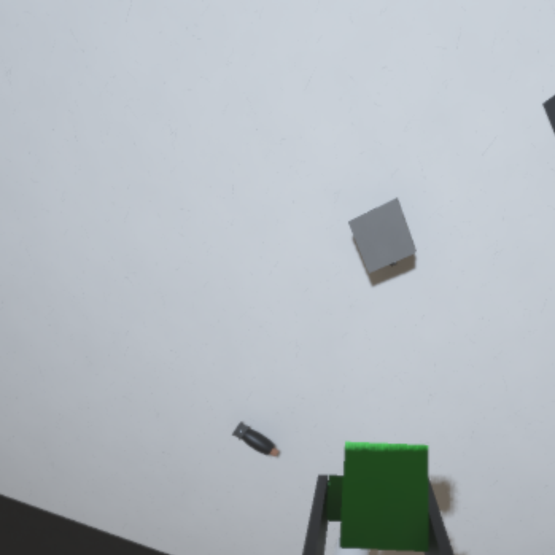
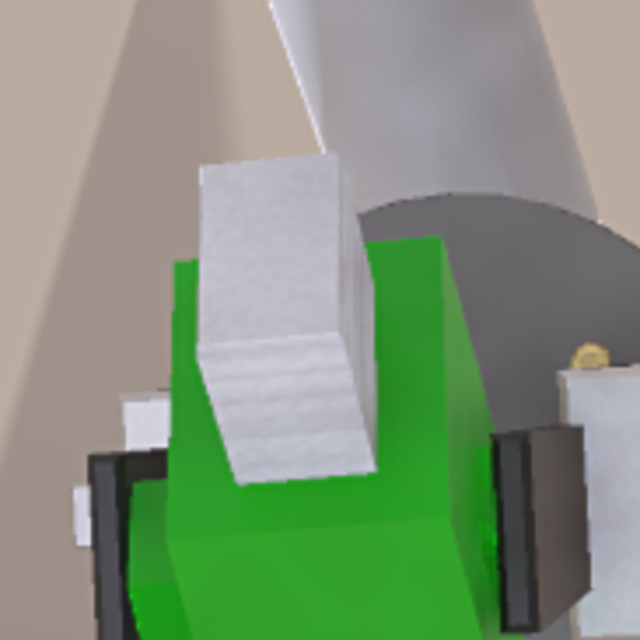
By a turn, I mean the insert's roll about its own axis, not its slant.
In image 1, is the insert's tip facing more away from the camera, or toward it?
away
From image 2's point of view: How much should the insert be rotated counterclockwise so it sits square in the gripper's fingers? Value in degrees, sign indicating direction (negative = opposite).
-2.4
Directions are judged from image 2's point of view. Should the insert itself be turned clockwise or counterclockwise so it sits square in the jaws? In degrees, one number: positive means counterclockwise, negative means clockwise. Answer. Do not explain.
-2.4
